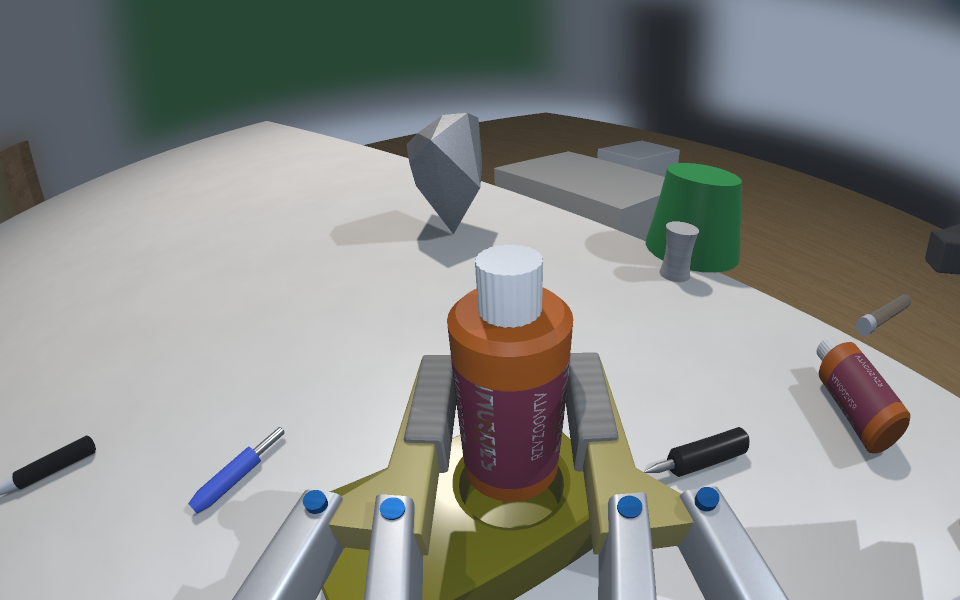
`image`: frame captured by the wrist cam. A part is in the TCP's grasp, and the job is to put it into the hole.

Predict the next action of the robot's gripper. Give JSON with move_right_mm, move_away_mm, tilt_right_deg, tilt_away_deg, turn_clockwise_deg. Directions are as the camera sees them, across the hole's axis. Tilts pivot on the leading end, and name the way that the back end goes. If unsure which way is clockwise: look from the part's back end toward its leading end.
{"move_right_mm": 0.1, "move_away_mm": -0.4, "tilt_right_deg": 0, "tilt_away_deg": 0, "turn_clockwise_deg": 0}
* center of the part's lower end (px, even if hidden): [511, 466]
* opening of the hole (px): [511, 479]
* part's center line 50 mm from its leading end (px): [510, 332]
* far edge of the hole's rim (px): [511, 439]
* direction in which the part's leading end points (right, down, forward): [0.05, 0.85, 0.53]
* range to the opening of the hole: 13.9 cm
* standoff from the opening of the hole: 0.6 cm
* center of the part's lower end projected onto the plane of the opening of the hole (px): [511, 478]
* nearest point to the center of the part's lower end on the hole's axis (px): [511, 467]
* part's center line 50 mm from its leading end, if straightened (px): [510, 332]
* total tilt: 0°
